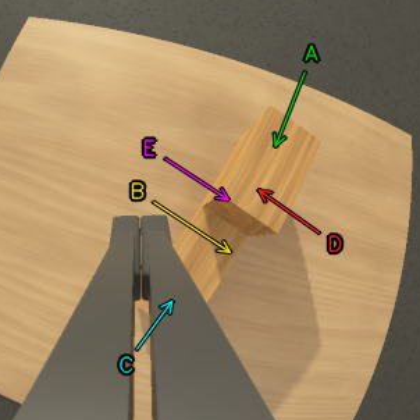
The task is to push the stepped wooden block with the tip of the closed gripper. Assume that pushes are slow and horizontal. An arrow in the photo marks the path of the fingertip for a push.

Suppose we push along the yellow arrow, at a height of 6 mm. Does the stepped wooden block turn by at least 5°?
Yes
